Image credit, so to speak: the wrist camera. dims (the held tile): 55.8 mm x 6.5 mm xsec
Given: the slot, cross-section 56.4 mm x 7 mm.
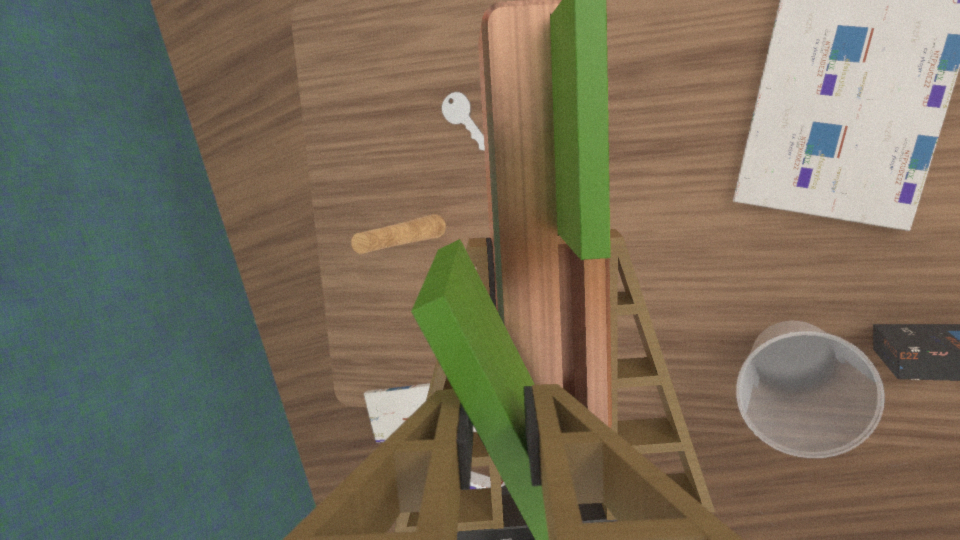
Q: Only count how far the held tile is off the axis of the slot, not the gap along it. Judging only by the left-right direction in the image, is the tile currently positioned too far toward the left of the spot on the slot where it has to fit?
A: Yes
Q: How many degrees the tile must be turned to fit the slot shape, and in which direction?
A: 23° clockwise
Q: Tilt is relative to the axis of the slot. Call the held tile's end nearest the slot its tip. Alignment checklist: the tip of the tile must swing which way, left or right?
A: left
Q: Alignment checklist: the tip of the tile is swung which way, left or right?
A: right
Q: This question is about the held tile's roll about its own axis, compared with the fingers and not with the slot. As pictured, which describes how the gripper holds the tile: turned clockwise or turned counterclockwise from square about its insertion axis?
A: It's held turned counterclockwise from square.
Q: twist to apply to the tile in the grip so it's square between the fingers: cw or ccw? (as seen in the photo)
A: cw
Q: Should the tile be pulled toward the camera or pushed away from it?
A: pushed
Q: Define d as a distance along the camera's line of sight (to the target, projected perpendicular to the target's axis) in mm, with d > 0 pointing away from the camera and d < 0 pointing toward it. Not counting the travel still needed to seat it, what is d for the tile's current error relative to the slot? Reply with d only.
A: -11.0
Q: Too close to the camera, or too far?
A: Too close.
